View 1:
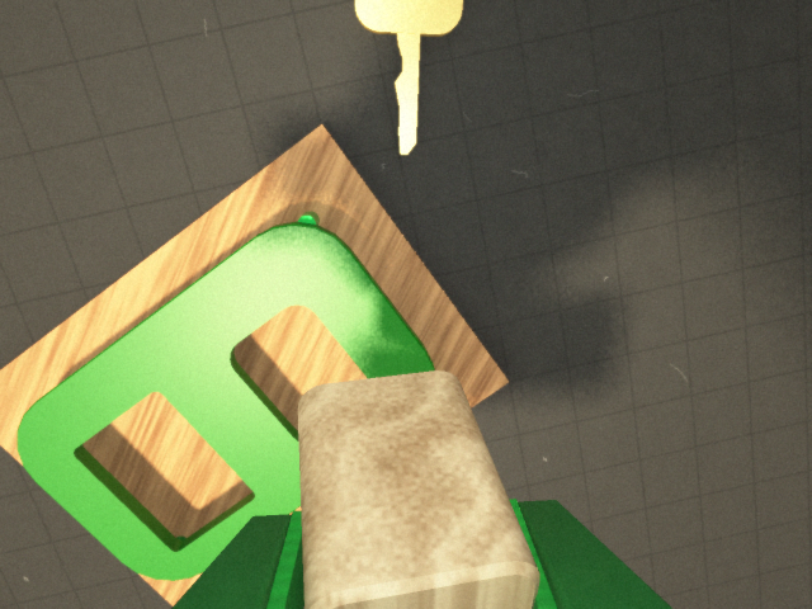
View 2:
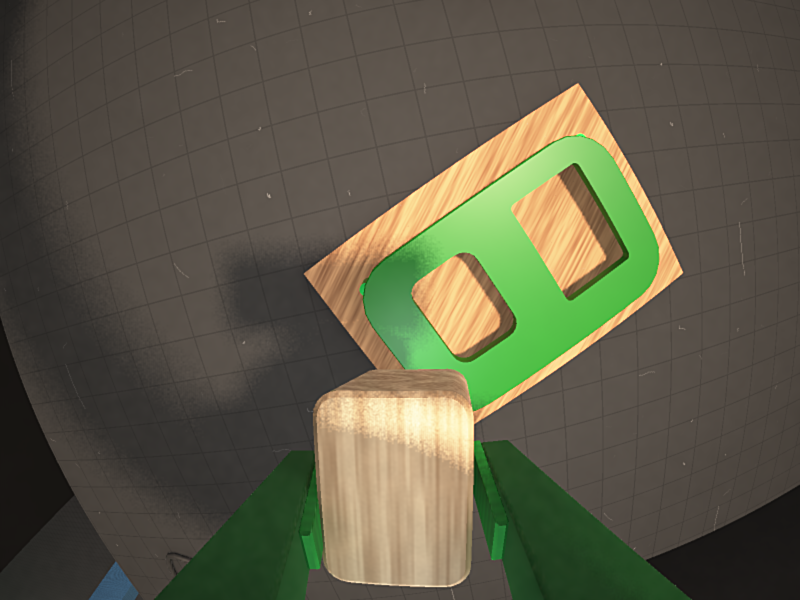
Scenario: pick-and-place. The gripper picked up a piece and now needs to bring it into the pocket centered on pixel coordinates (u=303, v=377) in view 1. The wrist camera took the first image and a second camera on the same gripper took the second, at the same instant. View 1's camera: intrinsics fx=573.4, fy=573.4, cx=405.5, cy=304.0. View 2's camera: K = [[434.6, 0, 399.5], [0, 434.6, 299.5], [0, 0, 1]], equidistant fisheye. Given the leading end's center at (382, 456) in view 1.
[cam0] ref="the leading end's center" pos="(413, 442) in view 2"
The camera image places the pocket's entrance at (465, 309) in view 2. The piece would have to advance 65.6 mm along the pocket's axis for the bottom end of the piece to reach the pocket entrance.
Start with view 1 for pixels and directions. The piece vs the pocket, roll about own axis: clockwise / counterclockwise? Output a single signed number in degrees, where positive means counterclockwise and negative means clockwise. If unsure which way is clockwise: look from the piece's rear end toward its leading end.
-33

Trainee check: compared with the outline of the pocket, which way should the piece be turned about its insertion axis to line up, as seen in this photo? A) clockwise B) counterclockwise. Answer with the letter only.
B

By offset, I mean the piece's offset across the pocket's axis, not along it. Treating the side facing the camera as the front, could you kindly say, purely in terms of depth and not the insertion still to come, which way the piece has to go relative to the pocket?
Toward the back

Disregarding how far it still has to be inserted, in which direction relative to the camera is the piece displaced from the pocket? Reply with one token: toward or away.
toward

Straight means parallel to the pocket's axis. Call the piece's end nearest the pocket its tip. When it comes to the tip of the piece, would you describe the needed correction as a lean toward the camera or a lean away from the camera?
Away

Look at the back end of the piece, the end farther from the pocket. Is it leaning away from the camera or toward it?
Away
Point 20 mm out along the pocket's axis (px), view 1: (294, 409)
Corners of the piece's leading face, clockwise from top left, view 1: (301, 387), (455, 369), (447, 512), (320, 532)
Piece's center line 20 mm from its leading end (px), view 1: (406, 575)
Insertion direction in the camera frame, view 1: [-0.07, -0.26, 0.96]
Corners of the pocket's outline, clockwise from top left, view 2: (404, 290), (468, 245), (522, 327), (461, 368)
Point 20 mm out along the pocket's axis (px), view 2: (474, 325)
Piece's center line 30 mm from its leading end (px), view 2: (394, 495)
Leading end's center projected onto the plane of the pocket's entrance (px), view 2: (410, 345)
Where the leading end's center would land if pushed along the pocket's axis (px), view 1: (375, 328)

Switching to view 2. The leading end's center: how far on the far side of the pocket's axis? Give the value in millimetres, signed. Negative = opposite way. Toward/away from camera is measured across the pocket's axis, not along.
7.8

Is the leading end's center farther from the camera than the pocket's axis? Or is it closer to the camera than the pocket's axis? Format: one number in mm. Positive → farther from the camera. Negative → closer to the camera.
7.8
